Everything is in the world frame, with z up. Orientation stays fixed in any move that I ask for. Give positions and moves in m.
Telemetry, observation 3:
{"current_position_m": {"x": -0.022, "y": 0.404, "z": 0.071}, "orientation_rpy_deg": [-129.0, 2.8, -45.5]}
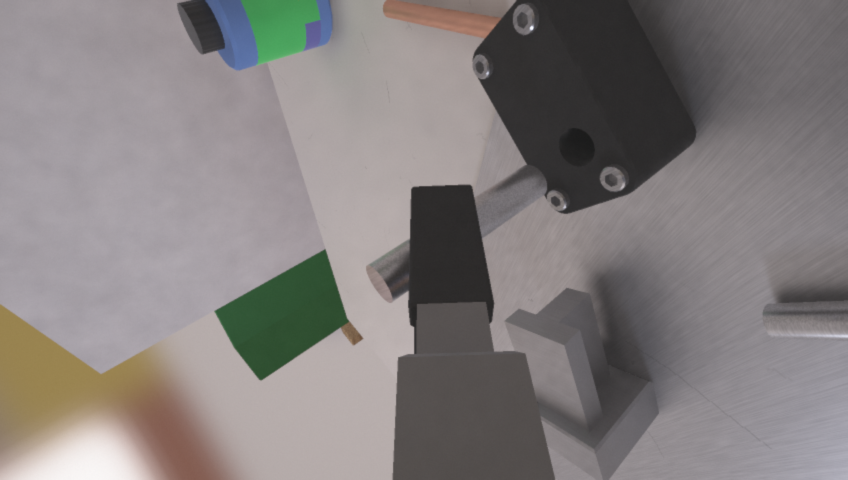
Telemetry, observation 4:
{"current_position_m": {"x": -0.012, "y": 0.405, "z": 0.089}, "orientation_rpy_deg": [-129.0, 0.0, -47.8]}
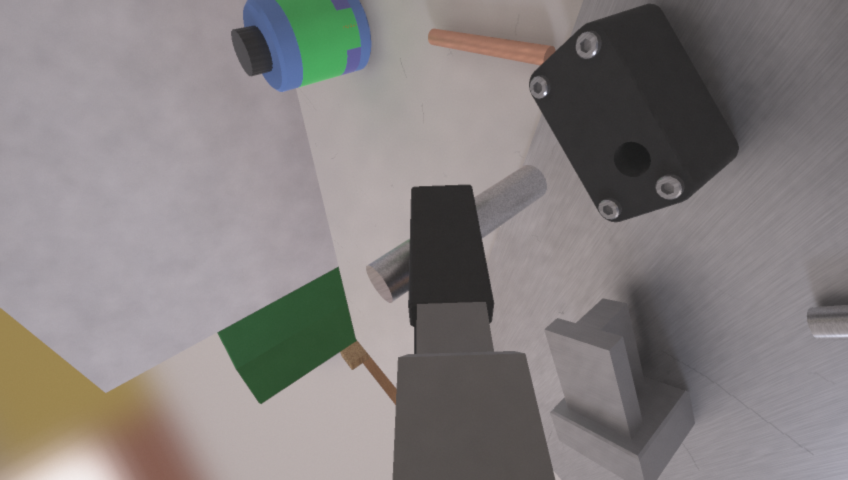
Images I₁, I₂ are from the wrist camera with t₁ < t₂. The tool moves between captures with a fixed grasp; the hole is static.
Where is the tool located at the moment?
{"x": -0.012, "y": 0.405, "z": 0.089}
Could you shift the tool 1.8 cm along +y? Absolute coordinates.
{"x": -0.012, "y": 0.423, "z": 0.089}
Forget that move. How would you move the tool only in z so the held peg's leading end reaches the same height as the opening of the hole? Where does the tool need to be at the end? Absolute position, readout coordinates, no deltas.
{"x": -0.012, "y": 0.405, "z": 0.059}
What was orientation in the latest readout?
[-129.0, 0.0, -47.8]
